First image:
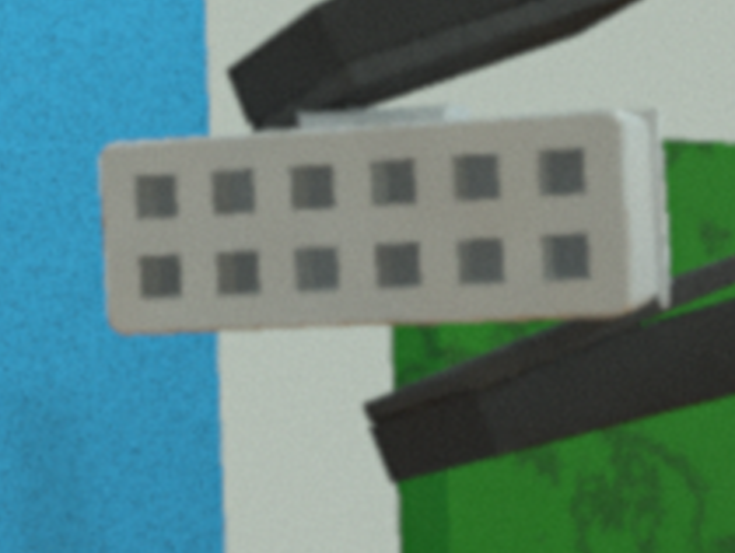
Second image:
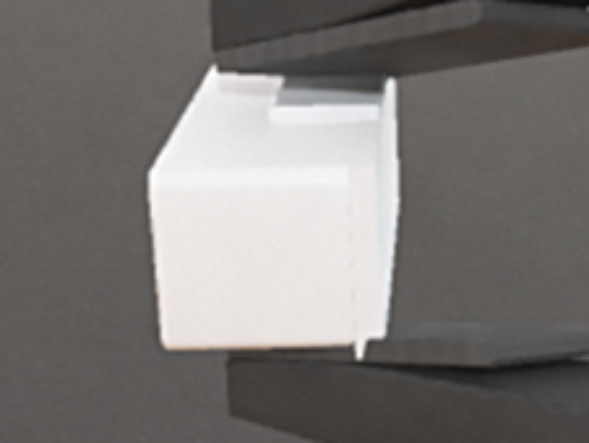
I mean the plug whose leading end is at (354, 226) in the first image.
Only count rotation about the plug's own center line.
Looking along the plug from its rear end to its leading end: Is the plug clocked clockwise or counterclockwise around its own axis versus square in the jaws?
Counterclockwise
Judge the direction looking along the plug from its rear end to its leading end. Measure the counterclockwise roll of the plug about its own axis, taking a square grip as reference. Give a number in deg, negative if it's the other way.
+19
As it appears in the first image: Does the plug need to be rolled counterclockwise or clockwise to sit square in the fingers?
Counterclockwise
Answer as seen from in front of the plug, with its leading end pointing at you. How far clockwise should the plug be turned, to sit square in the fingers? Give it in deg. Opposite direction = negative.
-19
